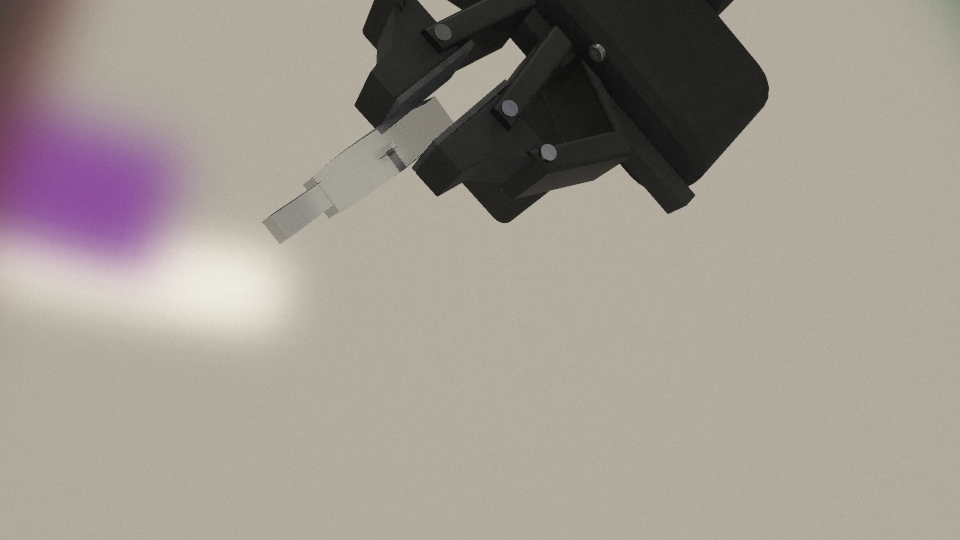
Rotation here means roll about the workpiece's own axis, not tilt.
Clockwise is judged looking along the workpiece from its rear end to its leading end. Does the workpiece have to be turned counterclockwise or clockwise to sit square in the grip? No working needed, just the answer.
Clockwise
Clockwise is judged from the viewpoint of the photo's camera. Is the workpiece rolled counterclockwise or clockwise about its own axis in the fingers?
Clockwise
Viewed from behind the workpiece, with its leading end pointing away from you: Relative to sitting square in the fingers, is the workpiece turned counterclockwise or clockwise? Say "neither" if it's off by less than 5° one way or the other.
Counterclockwise
